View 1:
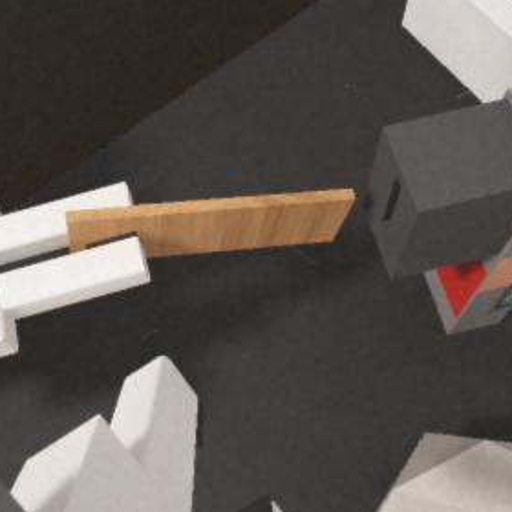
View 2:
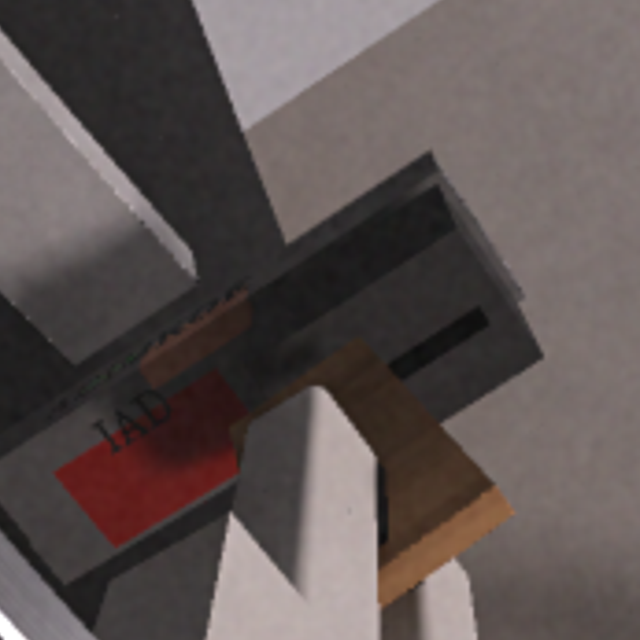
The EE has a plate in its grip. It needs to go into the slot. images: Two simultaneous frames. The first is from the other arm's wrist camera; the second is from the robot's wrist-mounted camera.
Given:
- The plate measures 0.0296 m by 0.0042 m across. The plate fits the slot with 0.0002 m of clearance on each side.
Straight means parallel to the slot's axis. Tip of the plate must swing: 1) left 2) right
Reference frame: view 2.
2

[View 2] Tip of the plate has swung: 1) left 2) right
1

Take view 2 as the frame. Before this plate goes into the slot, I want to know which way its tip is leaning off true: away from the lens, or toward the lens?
Away from the lens

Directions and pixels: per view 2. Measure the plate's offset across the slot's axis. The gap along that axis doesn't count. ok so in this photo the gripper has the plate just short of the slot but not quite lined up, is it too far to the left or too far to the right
too far to the left
